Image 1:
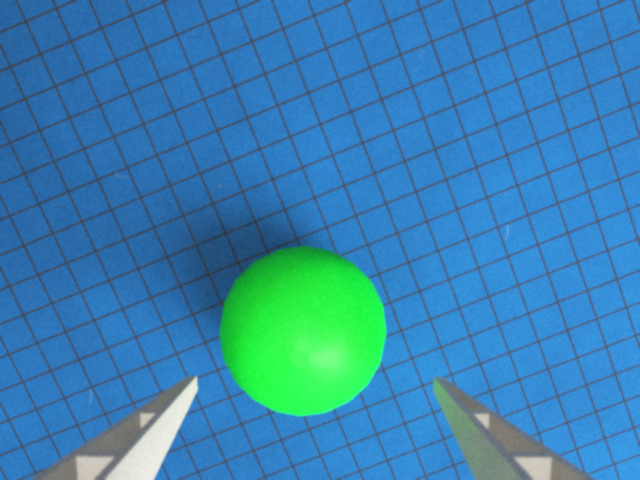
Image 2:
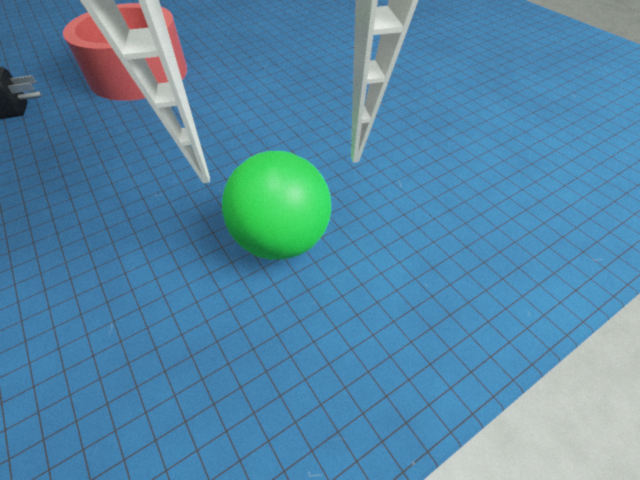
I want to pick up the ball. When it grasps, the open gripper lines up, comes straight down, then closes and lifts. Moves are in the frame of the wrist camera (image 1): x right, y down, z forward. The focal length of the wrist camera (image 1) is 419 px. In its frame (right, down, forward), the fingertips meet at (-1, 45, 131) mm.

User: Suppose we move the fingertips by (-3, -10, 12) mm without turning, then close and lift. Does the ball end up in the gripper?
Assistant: No

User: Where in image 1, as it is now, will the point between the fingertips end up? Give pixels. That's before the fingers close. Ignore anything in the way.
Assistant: (308, 341)

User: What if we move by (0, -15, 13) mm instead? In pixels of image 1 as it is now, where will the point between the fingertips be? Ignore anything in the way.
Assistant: (315, 326)

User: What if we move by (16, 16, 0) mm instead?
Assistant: (367, 434)

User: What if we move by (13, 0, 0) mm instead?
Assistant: (356, 383)

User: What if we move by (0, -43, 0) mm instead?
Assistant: (315, 245)
